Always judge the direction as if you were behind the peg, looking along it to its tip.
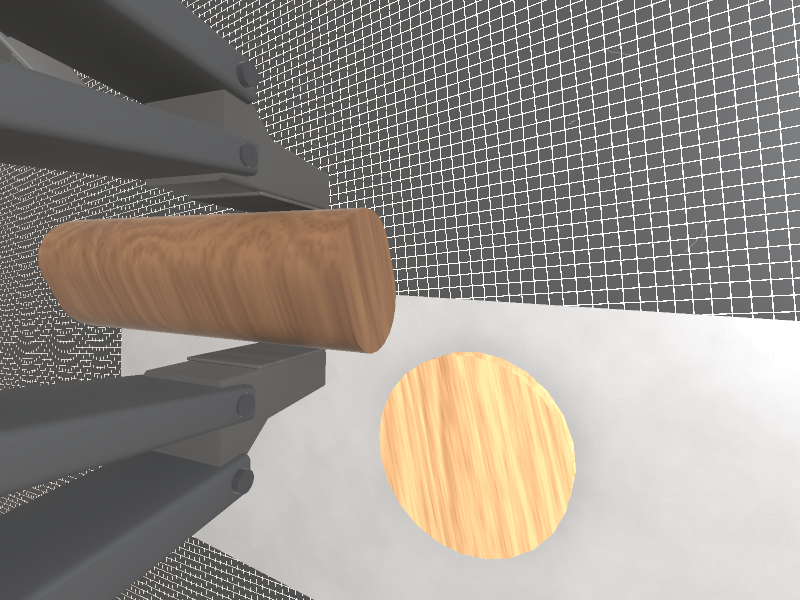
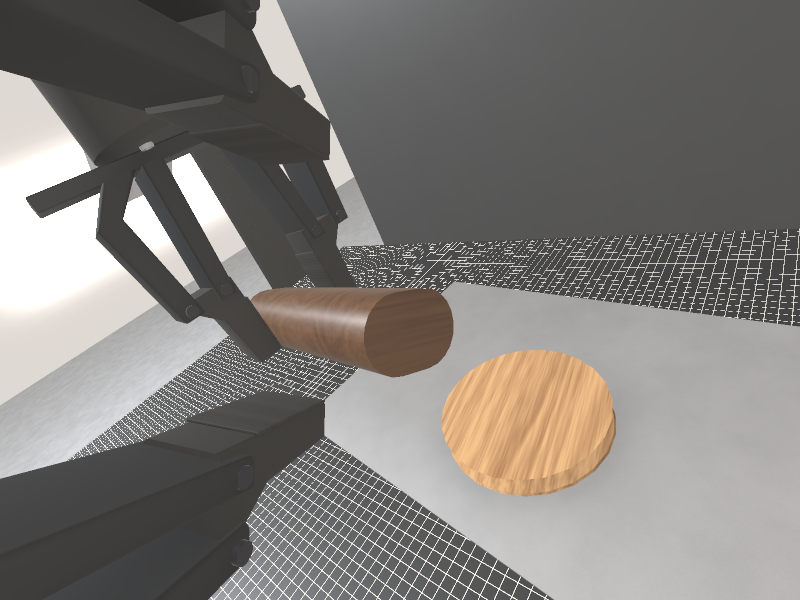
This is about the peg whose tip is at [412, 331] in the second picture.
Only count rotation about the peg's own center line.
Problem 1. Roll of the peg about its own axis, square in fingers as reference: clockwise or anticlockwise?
Anticlockwise
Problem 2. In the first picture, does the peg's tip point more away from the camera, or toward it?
Away
